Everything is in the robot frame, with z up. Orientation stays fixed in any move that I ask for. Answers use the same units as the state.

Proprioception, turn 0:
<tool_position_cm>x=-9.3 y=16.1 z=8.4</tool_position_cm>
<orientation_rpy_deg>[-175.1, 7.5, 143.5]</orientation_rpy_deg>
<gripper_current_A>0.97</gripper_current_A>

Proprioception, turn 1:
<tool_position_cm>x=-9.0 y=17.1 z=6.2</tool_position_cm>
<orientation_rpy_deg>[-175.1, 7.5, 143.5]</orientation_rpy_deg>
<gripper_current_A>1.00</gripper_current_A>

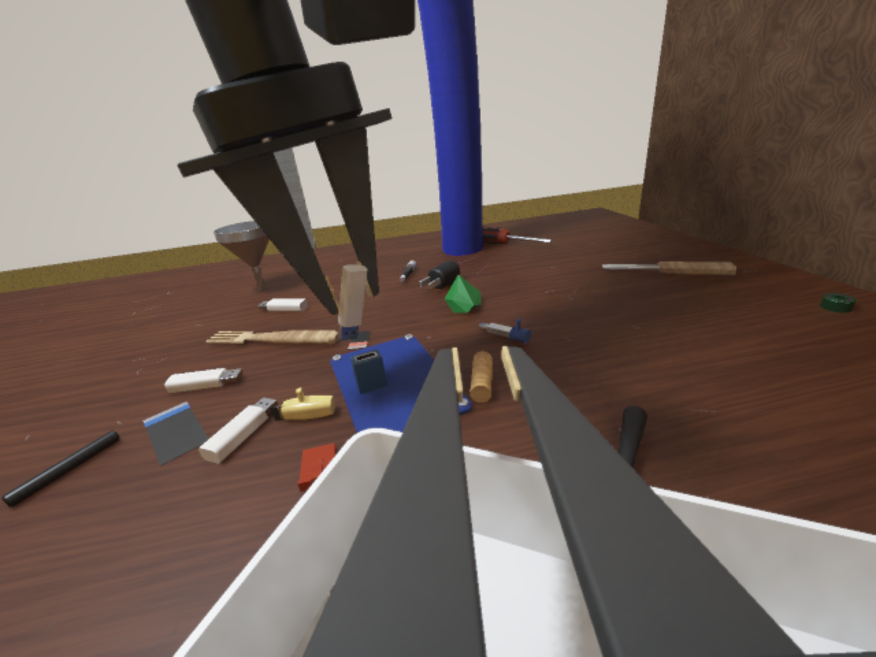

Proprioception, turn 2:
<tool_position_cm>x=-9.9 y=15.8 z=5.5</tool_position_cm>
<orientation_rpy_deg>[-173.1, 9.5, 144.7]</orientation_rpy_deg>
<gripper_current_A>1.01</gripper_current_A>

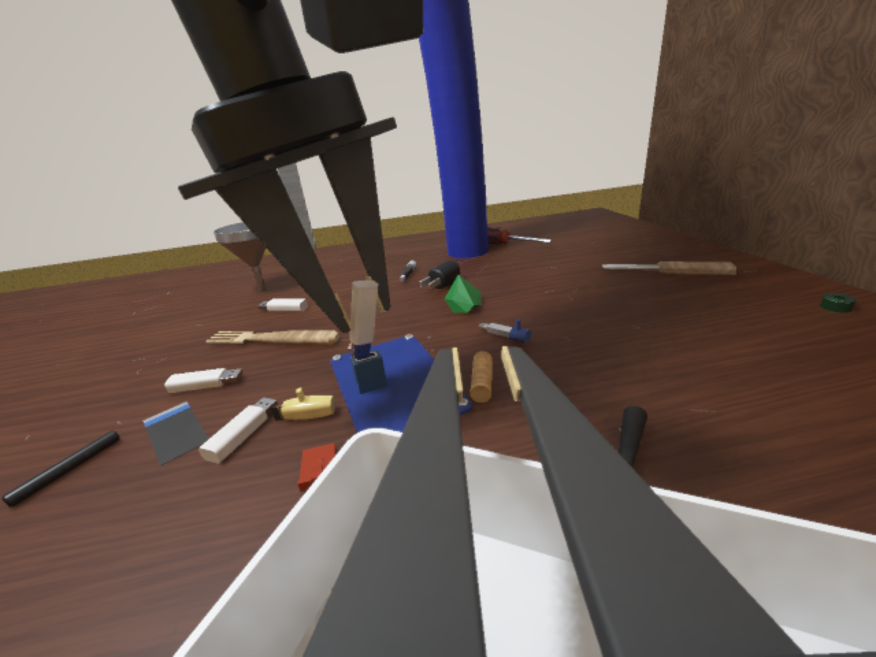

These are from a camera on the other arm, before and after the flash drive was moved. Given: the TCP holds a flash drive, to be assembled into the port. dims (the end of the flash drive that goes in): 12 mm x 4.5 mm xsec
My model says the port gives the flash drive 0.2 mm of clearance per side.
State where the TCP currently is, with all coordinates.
x=-9.9 y=15.8 z=5.5
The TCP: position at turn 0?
x=-9.3 y=16.1 z=8.4
